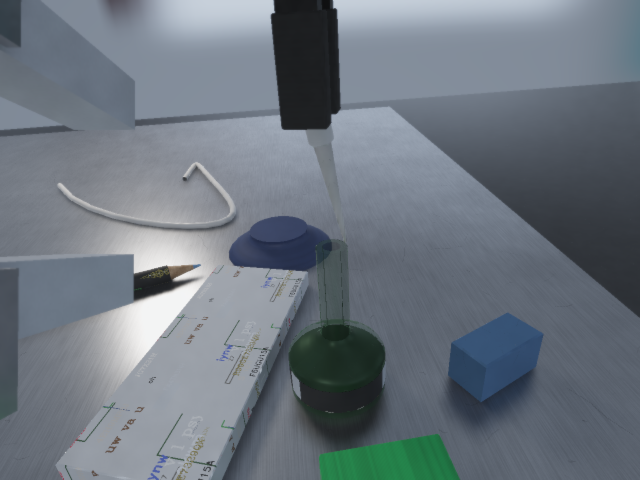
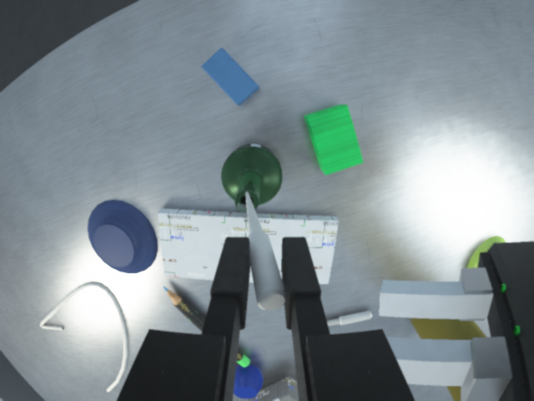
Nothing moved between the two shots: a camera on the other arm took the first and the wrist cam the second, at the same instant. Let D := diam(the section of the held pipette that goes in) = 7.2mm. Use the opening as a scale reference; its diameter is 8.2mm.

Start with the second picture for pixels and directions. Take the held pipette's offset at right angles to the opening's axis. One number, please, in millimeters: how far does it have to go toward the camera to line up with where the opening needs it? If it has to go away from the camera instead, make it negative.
-6.5 mm
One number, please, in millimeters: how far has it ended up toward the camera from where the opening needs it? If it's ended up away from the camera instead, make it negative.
+6.5 mm
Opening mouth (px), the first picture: x=331, y=246
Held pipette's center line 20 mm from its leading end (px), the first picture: x=336, y=203
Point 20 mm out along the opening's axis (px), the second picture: x=244, y=213
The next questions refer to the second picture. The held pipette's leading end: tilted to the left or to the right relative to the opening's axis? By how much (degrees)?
11° left
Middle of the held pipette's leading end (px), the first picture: x=345, y=241
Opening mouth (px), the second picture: x=246, y=201
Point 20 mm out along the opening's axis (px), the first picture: x=329, y=205
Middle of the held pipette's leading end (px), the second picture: x=246, y=192
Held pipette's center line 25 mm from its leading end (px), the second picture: x=251, y=213
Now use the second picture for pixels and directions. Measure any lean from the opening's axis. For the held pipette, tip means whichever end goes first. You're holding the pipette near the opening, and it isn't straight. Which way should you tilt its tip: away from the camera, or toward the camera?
away
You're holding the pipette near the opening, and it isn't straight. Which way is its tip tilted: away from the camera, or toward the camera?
toward
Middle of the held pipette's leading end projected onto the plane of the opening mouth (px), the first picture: x=345, y=247
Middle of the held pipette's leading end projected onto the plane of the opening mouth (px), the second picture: x=247, y=191
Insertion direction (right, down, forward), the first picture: [0.05, 0.88, 0.47]
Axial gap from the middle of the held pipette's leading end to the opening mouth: 3.0 mm
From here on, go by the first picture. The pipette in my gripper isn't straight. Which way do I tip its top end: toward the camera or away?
Away from the camera.
